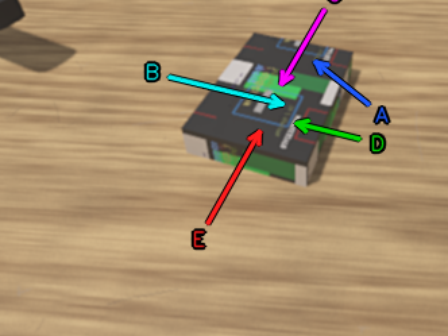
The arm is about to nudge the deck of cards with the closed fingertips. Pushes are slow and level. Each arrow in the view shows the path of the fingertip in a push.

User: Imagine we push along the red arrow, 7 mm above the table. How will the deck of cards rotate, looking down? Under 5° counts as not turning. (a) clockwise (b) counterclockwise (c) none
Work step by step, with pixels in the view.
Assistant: The push goes from [208, 222] to [259, 132].
In the view, it goes mostly up.
The center of mass is at [276, 98].
The push's line passes through the center of mass.
Pushing up, through the center of mass, slides it with almost no turn.
Answer: c
